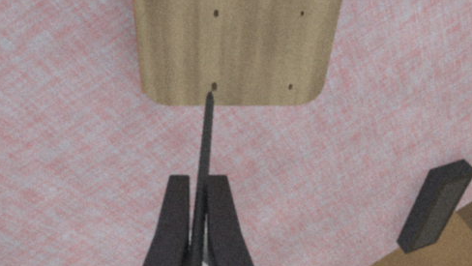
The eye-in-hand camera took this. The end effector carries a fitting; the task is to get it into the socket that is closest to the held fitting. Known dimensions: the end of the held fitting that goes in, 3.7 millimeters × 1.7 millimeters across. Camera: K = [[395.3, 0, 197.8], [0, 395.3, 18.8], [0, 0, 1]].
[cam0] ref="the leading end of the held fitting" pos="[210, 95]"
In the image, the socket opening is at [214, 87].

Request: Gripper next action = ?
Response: Swing the fitting's back end 4° to the right and 11° further from the camera, pivoting on its tip. Move the fitting 1.6 mm to the right and 3.0 mm nearer to the camera. Then guide it straight in.

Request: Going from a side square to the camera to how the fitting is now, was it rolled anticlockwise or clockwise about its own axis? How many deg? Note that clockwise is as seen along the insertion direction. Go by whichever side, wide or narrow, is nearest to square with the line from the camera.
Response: Unclear from this view: probably between 13° clockwise and 18° anticlockwise. I'd look again from closer, or from another side.

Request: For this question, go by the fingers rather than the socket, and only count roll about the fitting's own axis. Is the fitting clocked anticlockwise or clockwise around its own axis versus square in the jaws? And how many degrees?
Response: Hard to tell from this view: probably between 24° clockwise and 7° anticlockwise. I'd look again from closer, or from another side.

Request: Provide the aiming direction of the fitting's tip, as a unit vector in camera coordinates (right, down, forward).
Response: [0.08, -0.34, 0.94]

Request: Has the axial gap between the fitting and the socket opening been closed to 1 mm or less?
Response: Yes

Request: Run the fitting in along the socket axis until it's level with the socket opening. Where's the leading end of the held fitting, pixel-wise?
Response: [210, 93]

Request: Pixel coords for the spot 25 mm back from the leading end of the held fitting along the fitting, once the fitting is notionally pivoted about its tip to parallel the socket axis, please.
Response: [212, 147]
